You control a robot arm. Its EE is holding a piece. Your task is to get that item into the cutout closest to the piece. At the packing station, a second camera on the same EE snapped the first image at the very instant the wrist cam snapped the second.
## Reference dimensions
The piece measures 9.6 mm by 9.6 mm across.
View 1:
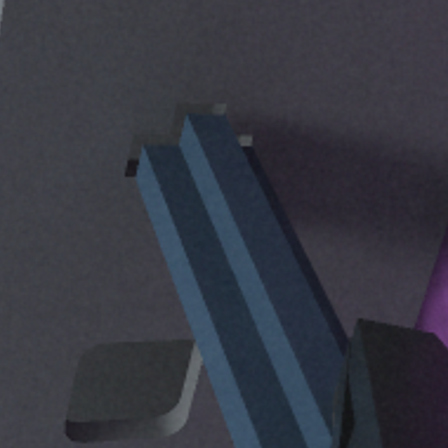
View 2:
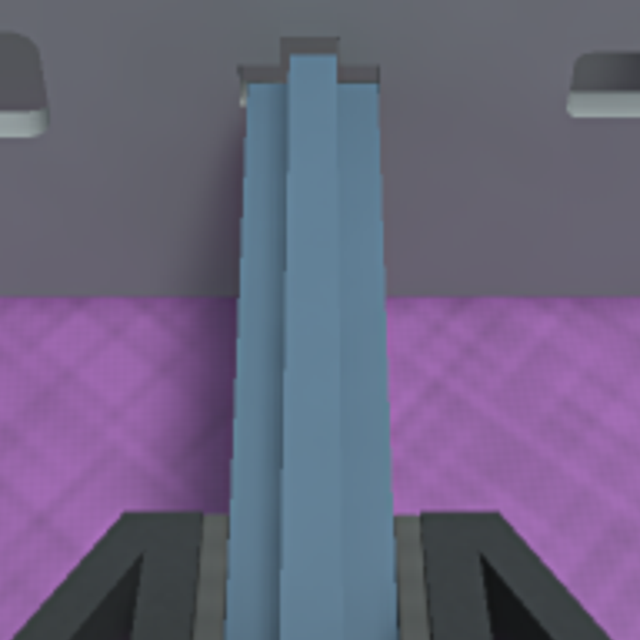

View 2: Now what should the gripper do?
It's lined up and straight, so push it straight in.
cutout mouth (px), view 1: (189, 156)
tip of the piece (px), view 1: (194, 162)
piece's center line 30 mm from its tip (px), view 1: (305, 416)
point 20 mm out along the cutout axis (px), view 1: (256, 310)
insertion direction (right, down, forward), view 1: [-0.34, -0.45, 0.82]
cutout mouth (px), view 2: (309, 86)
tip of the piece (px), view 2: (312, 98)
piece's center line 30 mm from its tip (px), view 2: (311, 463)
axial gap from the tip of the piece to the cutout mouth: 1.2 mm
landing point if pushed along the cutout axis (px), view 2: (312, 86)
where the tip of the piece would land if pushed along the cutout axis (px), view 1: (190, 153)
